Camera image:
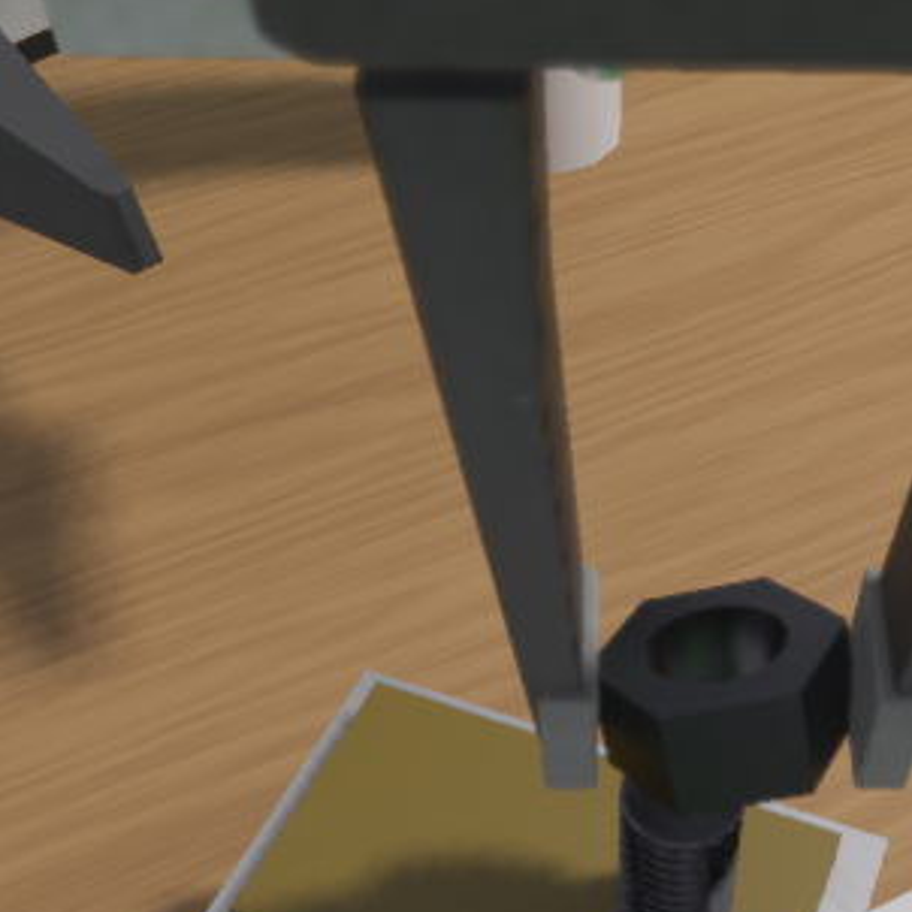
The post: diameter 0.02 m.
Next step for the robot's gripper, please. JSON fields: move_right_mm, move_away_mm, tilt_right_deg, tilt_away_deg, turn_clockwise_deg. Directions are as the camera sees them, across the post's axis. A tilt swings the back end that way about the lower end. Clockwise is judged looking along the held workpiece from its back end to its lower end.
{"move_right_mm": -6.8, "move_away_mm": -1.1, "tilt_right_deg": 13, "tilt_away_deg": -18, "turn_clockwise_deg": 0}
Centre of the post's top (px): (682, 792)
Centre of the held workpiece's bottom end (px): (733, 741)
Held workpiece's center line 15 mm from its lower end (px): (717, 655)
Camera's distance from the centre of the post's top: 21.3 cm
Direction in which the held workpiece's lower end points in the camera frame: [0.18, 0.82, 0.54]
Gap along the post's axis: 12.7 mm
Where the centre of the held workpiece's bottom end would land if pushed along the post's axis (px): (727, 790)
